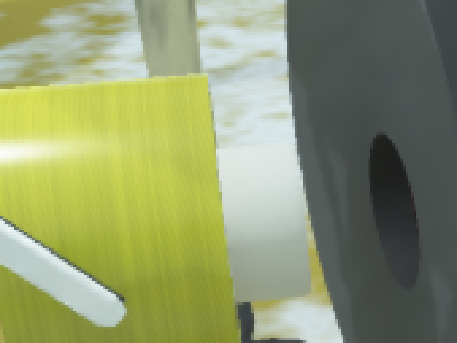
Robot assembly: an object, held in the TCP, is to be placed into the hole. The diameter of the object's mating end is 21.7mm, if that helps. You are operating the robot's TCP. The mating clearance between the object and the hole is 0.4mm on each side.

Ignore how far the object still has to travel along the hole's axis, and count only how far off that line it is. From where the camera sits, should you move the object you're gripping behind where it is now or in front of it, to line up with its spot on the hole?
In front
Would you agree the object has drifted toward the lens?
No
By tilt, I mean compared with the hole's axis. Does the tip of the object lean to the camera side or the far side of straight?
It leans to the camera side, by 10°.
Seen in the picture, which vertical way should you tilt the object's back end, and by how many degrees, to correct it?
Down, 4°
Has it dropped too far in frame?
No
